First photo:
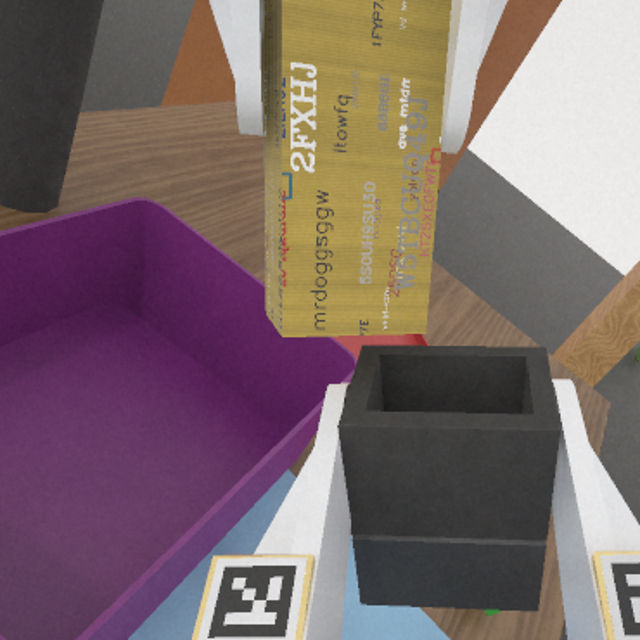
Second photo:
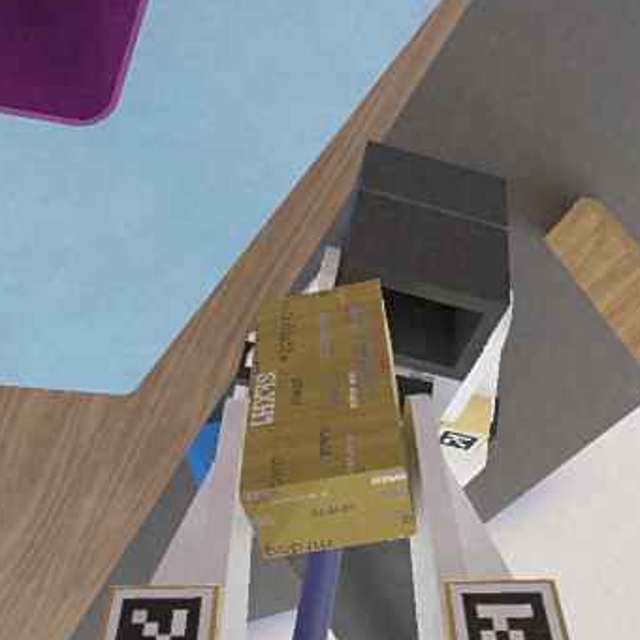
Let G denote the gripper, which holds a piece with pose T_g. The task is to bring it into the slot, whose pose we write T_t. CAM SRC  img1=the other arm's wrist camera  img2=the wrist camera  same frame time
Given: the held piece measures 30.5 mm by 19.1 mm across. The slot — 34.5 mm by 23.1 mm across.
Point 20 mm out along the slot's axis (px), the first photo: [450, 298]
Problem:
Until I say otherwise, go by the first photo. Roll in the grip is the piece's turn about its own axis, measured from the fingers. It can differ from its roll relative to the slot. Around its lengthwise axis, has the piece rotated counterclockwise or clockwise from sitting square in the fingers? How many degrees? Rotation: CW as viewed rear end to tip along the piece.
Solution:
Counterclockwise, 12 degrees
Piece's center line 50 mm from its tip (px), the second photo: [328, 455]
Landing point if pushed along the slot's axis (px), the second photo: [332, 292]
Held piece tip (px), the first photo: [344, 323]
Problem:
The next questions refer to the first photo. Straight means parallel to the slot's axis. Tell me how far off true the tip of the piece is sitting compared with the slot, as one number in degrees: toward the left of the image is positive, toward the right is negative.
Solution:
7°
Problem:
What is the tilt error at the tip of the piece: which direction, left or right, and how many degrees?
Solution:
Left, 7°
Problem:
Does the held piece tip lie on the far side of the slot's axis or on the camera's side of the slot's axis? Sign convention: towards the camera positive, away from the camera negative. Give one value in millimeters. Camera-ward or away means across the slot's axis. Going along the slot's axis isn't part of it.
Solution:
-8.1
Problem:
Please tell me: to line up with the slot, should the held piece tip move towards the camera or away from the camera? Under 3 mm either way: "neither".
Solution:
Towards
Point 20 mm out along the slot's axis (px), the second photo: [404, 381]
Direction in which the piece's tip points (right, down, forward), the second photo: [0.00, -0.66, 0.75]
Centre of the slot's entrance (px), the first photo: [450, 382]
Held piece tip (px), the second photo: [326, 323]
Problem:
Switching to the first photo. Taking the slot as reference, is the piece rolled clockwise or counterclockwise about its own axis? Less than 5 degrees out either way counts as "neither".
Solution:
Counterclockwise
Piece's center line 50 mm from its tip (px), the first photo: [353, 64]
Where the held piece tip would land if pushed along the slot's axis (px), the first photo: [349, 368]
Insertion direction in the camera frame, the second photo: [0.14, -0.80, 0.59]
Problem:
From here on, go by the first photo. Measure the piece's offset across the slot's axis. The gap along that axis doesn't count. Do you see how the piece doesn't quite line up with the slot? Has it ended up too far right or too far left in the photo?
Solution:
It's ended up too far left.
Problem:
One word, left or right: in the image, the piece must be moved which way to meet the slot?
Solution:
right
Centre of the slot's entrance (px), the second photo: [409, 327]
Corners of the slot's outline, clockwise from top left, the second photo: [360, 280], [485, 313], [453, 368], [339, 339]
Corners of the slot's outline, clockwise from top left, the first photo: [379, 354], [526, 356], [533, 414], [365, 410]
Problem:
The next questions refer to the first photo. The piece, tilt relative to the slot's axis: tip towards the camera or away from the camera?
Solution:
Towards
